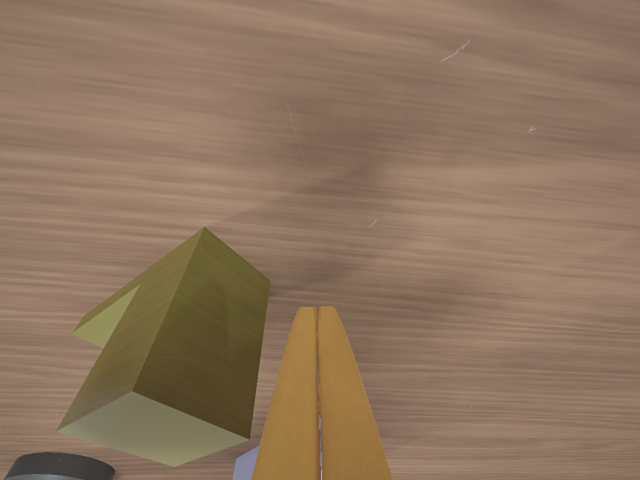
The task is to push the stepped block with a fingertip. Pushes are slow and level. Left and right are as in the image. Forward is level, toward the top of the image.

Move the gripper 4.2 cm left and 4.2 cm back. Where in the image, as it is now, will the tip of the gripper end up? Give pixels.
(204, 389)

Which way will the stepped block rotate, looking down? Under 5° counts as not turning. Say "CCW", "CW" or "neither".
CW

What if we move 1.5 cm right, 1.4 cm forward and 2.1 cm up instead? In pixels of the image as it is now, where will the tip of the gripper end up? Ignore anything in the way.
(389, 350)

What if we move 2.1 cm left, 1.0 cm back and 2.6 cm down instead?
(259, 275)

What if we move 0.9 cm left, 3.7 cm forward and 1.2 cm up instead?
(270, 241)
